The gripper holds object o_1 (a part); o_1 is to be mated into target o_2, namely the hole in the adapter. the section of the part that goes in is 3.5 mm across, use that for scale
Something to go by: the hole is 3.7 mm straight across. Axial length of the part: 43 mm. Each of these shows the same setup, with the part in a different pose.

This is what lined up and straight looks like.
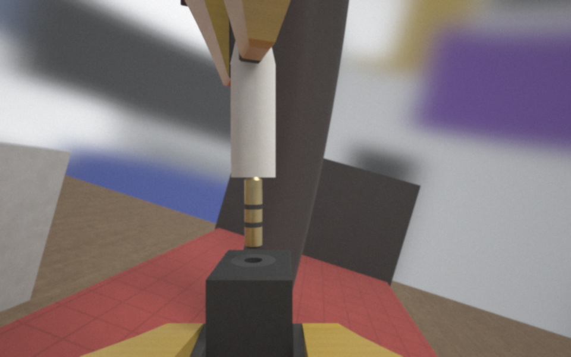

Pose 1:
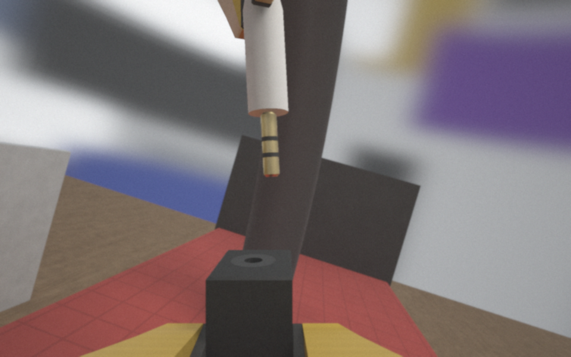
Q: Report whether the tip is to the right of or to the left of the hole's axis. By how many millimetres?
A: Right, 3.8 mm
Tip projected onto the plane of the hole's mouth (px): (271, 252)
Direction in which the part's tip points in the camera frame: [0.05, 1.00, 0.00]

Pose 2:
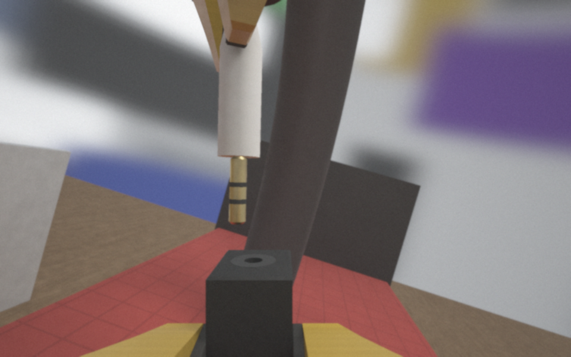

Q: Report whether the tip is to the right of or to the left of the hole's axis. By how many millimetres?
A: Left, 3.3 mm
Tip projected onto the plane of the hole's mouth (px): (237, 256)
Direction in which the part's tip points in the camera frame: [-0.03, 1.00, 0.01]

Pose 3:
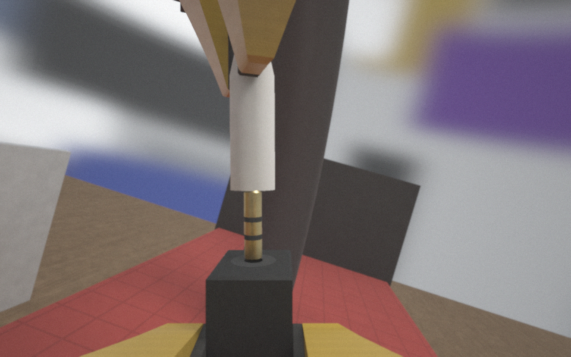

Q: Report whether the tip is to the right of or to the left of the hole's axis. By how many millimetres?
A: 0.0 mm
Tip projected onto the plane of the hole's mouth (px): (253, 260)
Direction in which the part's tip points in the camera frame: [0.00, 1.00, 0.02]

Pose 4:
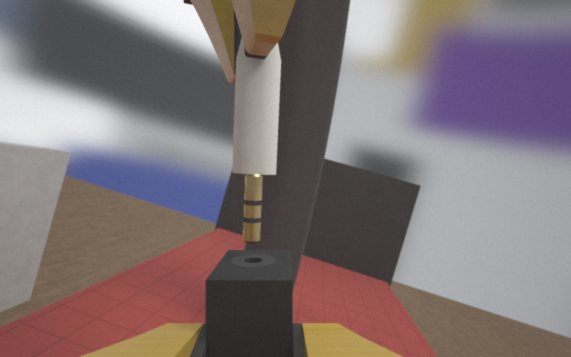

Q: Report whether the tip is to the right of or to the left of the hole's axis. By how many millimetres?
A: Left, 0.4 mm
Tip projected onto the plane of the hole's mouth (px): (251, 258)
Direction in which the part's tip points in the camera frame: [-0.05, 1.00, 0.05]

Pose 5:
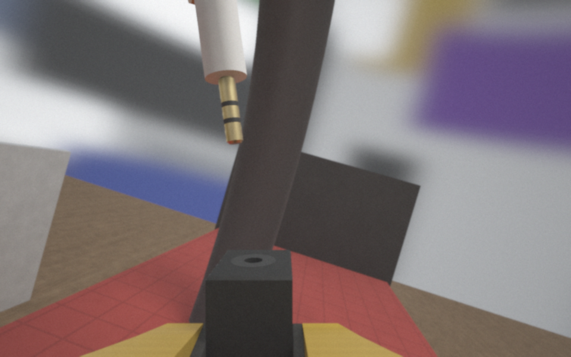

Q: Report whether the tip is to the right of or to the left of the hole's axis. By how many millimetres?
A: Left, 3.7 mm
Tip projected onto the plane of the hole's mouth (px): (235, 255)
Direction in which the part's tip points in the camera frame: [0.13, 0.99, 0.01]

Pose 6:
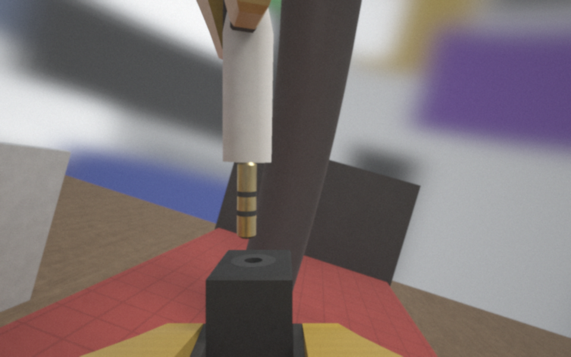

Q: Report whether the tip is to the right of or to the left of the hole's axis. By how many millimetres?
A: Left, 1.3 mm
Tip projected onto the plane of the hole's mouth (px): (246, 266)
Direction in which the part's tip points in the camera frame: [-0.02, 1.00, 0.09]

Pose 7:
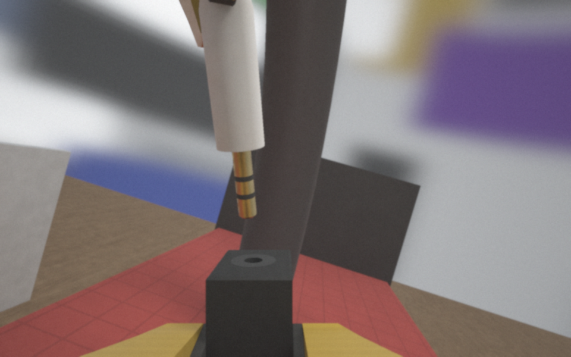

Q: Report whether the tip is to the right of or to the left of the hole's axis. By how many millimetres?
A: Left, 1.1 mm
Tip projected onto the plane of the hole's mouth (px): (248, 260)
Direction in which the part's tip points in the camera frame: [0.06, 0.95, 0.30]
